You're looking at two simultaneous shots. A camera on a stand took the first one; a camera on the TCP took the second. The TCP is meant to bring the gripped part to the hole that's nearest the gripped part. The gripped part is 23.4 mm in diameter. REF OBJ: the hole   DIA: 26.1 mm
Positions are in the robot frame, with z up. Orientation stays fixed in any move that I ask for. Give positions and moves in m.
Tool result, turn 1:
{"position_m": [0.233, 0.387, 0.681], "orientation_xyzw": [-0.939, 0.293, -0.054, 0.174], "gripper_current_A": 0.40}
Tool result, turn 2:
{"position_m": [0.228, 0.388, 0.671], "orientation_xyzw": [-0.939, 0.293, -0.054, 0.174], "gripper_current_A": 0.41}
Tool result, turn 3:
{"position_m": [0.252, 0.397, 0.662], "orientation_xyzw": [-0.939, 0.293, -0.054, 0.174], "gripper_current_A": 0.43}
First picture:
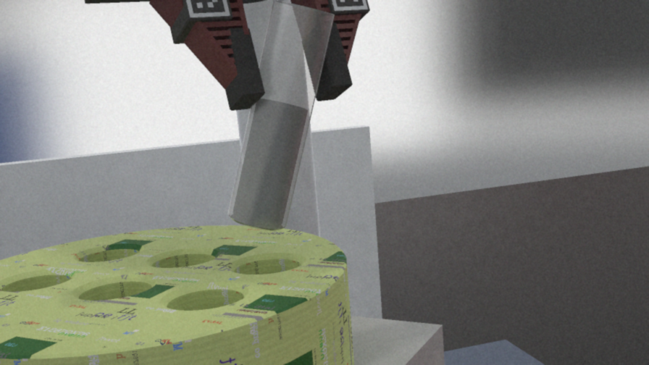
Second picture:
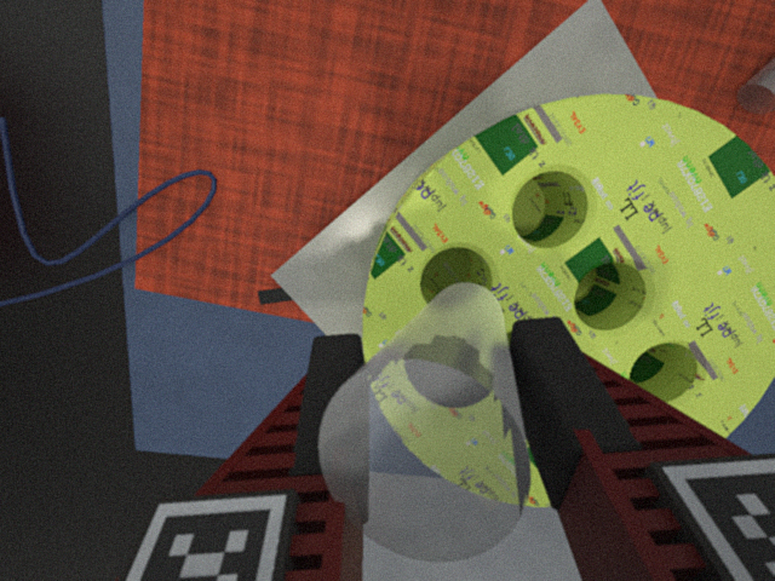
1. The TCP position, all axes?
[0.252, 0.397, 0.662]
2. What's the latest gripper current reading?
0.43 A
